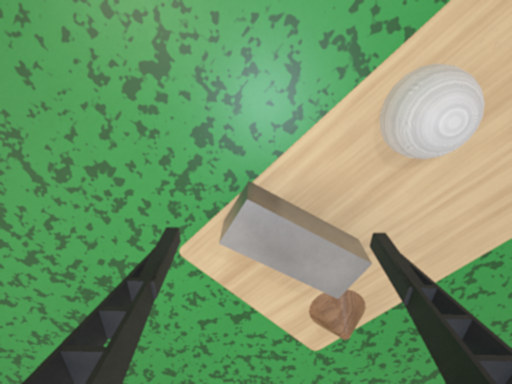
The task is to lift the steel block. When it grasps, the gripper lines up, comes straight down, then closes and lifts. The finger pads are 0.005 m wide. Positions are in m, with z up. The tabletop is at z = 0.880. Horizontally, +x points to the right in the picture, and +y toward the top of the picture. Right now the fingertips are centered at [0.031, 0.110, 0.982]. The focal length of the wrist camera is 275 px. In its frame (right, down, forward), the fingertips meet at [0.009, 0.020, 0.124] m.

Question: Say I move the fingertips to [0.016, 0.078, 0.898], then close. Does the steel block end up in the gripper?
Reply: No.

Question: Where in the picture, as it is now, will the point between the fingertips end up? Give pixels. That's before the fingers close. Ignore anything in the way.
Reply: [248, 207]

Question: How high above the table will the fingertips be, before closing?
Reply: 0.018 m

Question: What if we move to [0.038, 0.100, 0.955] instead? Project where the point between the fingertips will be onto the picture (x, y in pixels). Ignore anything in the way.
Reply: [283, 222]

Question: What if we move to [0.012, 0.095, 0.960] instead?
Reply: [237, 235]
